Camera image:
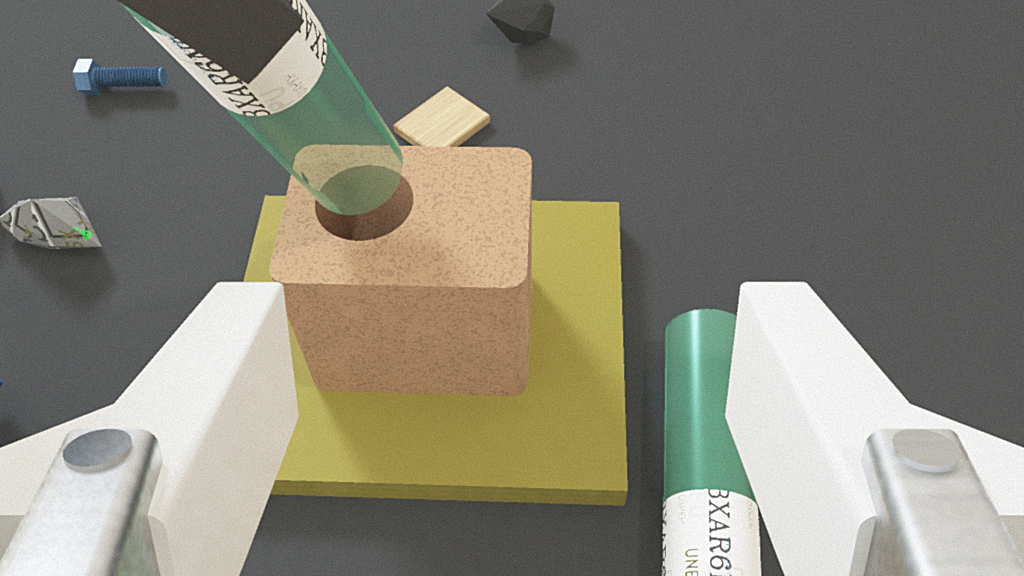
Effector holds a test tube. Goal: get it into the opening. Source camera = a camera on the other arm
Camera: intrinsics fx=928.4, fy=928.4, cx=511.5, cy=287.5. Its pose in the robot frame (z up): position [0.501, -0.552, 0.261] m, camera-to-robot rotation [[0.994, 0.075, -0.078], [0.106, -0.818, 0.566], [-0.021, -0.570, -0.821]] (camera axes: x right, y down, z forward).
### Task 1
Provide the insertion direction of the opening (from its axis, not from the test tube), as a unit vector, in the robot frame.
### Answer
[0.00, 0.00, -1.00]
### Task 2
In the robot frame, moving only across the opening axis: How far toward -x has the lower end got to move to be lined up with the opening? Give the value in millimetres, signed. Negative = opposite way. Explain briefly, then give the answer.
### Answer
Move to the right ≈ 0.1 mm, along [0.93, 0.36, 0.00]
Move away from the viewer ≈ 0.1 mm, along [-0.36, 0.93, 0.00]
x: 0.1 × 0.93 + 0.1 × -0.36 = 0.1 mm
Answer: -0.1
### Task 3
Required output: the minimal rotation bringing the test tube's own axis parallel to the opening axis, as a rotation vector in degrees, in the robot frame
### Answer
[-20, 5, 0]
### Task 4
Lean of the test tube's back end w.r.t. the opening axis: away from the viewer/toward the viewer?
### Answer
toward
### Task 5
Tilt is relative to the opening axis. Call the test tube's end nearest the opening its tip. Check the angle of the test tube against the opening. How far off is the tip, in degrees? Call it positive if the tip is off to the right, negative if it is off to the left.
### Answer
+12°
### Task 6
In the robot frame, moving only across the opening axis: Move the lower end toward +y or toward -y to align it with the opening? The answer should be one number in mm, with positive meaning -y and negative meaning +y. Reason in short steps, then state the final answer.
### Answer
Move to the right ≈ 0.1 mm, along [0.93, 0.36, 0.00]
Move away from the viewer ≈ 0.1 mm, along [-0.36, 0.93, 0.00]
y: 0.1 × 0.36 + 0.1 × 0.93 = 0.1 mm
Answer: -0.1
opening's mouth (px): (364, 201)
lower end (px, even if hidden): (356, 169)
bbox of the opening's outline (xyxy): [314, 165, 413, 240]
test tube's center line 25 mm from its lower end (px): (323, 128)
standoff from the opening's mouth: 13.0 mm
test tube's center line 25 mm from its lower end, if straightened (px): (339, 98)
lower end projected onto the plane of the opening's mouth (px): (363, 202)
